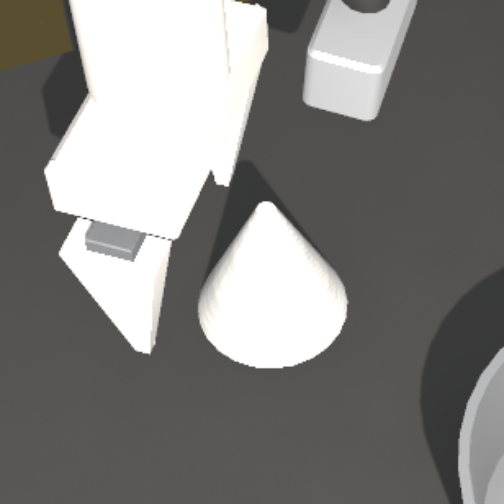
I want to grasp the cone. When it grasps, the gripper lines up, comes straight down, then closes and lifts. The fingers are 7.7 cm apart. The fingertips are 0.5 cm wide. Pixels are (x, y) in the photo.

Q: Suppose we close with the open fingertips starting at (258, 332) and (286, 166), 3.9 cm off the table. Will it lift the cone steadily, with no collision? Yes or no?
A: Yes
